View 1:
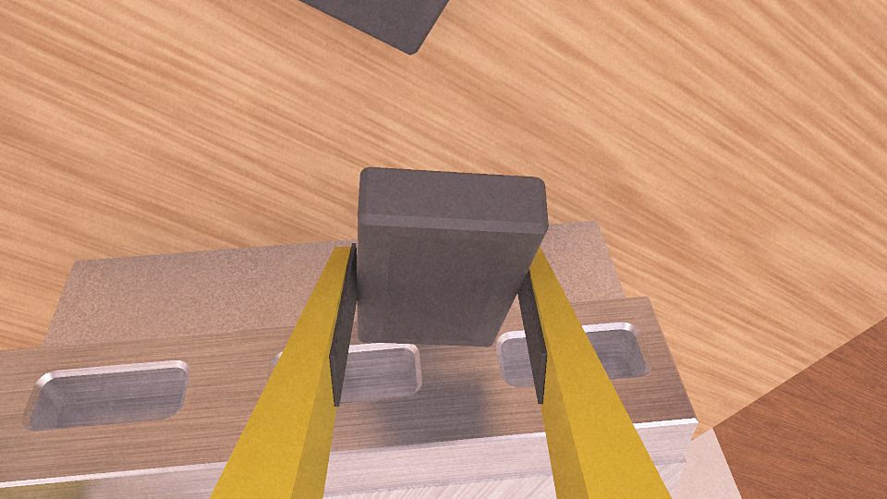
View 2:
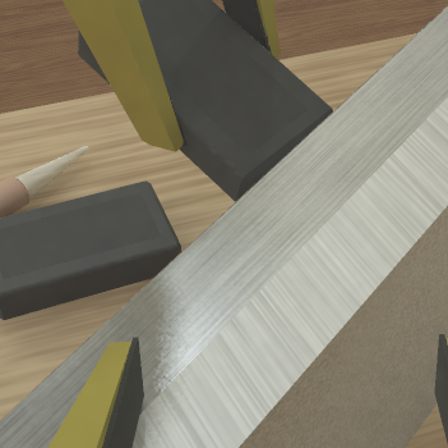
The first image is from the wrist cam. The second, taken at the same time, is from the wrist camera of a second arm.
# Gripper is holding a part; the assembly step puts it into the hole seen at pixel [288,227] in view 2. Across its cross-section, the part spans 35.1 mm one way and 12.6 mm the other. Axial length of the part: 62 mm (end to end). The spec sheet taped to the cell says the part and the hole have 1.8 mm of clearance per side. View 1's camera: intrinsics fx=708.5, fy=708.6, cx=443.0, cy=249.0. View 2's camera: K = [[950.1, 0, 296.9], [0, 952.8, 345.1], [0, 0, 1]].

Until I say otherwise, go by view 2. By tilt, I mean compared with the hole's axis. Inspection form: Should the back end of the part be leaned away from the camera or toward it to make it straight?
The back end should be leaned 9° away from the camera.
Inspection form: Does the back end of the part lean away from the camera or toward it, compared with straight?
The back end leans 9° toward the camera.
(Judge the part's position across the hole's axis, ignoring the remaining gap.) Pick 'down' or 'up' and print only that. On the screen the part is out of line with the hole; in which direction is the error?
up
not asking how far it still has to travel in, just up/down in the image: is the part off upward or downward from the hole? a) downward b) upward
b
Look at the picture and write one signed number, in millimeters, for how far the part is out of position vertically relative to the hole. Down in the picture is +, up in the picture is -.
-15.4 mm
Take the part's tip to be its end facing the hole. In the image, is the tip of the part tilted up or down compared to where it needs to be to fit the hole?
down
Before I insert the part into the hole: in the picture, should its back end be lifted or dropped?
Dropped
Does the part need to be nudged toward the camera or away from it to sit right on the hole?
Toward it
